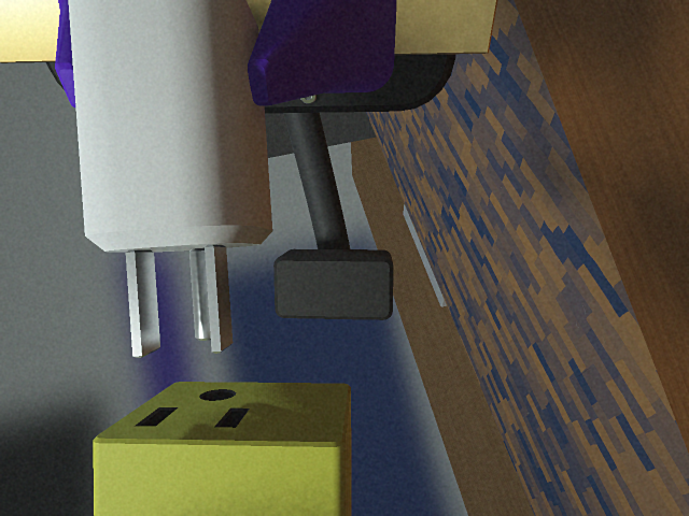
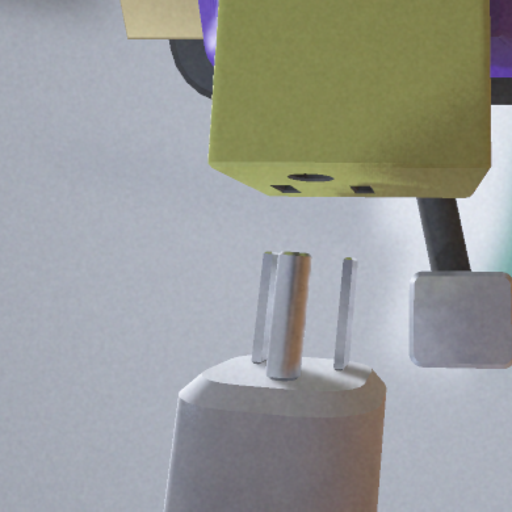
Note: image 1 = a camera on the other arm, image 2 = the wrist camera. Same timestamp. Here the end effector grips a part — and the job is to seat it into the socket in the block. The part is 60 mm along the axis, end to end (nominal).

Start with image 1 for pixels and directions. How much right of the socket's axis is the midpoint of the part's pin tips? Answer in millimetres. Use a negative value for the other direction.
-1.6
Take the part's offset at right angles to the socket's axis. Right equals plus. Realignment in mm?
1.6 mm
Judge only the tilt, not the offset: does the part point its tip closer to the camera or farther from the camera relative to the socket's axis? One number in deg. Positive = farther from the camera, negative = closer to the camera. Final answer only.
-1
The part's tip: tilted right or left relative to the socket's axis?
Right
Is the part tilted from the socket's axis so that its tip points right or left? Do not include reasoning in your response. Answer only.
Right
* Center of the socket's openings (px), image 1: (206, 405)
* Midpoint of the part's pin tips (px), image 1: (196, 345)
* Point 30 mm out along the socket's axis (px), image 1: (205, 236)
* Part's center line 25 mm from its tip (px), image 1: (187, 204)
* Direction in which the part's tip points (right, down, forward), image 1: [0.07, 1.00, 0.01]
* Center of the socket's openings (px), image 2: (318, 184)
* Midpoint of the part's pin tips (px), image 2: (305, 253)
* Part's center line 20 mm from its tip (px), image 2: (291, 389)
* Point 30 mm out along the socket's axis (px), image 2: (311, 384)
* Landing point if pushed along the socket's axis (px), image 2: (308, 184)
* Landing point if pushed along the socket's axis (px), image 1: (197, 405)
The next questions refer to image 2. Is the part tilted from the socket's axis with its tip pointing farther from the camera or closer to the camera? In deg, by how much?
1° closer
